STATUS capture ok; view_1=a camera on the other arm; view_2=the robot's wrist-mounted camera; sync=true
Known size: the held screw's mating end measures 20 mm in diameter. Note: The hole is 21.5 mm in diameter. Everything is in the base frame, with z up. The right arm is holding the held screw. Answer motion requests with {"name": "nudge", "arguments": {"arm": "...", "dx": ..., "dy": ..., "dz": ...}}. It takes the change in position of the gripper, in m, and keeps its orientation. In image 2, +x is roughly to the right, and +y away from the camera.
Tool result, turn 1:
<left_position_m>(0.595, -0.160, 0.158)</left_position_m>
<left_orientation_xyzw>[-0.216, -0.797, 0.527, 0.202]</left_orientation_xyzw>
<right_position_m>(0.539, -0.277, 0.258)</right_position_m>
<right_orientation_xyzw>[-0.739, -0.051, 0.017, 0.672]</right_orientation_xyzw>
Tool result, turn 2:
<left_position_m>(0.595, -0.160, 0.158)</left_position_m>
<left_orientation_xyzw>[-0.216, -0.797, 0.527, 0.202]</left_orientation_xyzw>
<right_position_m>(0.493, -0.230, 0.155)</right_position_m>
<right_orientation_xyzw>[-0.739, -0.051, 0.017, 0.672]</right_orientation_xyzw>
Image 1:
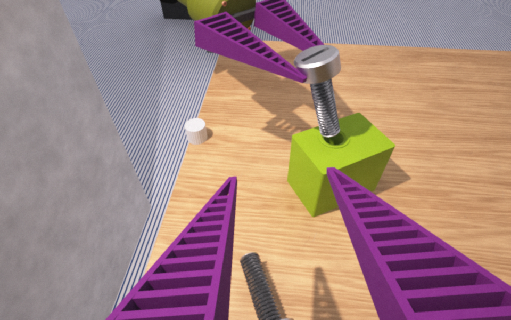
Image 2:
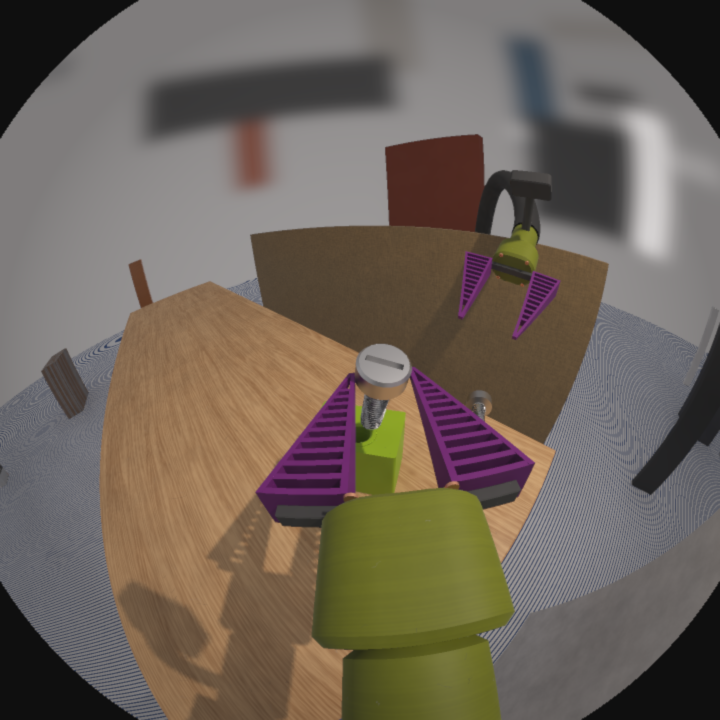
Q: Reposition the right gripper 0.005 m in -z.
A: {"name": "nudge", "arguments": {"arm": "right", "dx": 0.000, "dy": 0.000, "dz": -0.005}}
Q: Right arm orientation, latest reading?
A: [-0.739, -0.051, 0.017, 0.672]
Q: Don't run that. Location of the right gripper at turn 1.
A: (0.539, -0.277, 0.258)
